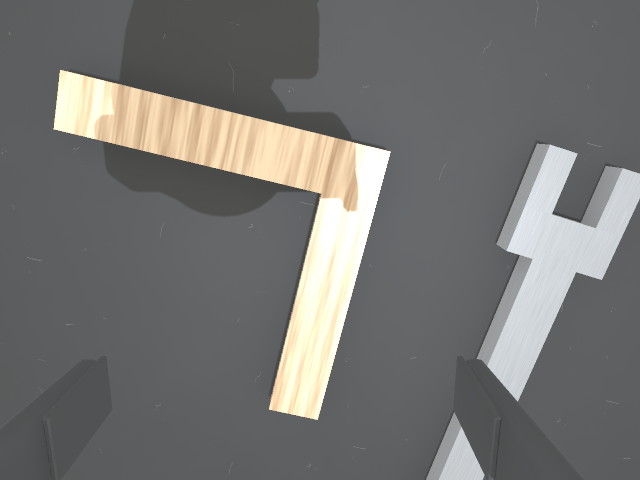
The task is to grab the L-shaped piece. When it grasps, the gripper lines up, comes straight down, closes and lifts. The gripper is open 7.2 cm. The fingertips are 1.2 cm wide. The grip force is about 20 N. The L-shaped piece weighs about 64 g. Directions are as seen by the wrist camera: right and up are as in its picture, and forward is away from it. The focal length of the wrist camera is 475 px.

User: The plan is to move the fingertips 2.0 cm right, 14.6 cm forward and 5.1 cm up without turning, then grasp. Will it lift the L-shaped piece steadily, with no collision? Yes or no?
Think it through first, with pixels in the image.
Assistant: Open fingertips: (273, 198) and (412, 198)
Their height above the table: 0.7 cm
Way in: clear.
The fingers overlap it by 0.7 cm from their tips.
Width at the pads: 3.1 cm
Once gripped, the pads press on it about 10° from head-on.
Weight: about 64 g
Center of mass: (268, 217), 3.9 cm horizontally from the middle of where it's gripped
The pads can hold that.
Answer: Yes

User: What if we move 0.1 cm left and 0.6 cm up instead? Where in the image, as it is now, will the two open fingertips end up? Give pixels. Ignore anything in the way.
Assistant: (106, 352) and (450, 352)
